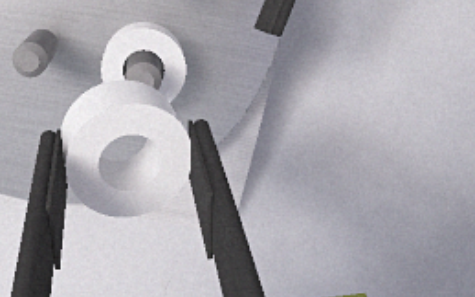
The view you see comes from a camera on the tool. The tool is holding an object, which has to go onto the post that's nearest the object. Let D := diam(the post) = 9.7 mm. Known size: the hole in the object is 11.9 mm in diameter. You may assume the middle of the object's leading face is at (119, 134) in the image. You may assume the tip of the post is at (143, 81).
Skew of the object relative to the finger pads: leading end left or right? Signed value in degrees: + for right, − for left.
-8
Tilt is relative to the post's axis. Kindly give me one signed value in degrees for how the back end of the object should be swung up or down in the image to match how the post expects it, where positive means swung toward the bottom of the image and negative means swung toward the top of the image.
-7°
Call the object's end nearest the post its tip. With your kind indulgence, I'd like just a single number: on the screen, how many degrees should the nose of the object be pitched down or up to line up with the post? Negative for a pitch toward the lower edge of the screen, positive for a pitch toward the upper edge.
-7°
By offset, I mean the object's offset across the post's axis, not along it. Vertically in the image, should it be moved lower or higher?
Higher
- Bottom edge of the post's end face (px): (143, 92)
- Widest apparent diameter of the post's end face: 22 px
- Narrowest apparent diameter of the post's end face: 21 px
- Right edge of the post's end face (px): (154, 82)
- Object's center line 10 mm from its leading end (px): (128, 158)
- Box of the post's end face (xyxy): [132, 71, 154, 92]
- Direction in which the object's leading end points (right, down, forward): [-0.11, -0.44, 0.89]
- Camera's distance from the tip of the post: 16.8 cm
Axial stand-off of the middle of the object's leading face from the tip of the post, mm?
Hard to tell when looking along the axis: about 35 to 52 mm. A side view would settle it.
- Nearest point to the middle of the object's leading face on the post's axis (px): (142, 131)
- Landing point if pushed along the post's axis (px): (125, 84)
